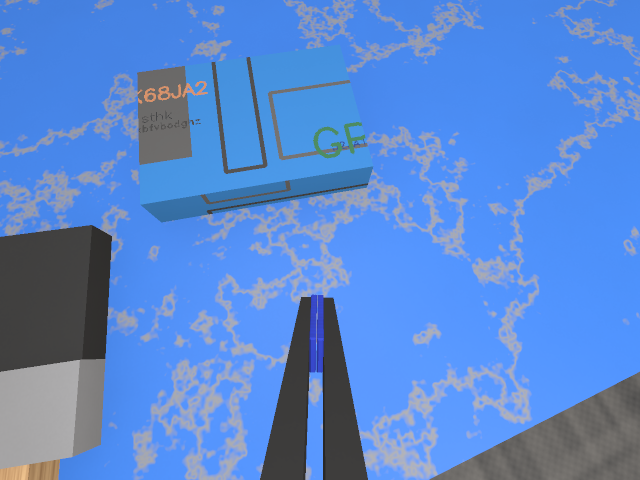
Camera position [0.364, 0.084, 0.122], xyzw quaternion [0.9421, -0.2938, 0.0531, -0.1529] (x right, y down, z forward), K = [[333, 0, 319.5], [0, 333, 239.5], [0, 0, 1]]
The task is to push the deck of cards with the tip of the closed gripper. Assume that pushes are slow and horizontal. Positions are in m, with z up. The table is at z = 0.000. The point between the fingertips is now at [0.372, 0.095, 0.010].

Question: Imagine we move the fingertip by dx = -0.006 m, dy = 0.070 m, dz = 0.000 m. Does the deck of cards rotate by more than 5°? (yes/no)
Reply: yes

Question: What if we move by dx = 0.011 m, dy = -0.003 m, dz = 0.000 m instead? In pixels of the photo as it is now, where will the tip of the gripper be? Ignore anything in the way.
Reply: [347, 298]

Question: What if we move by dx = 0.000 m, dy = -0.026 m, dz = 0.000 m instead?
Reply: [365, 381]
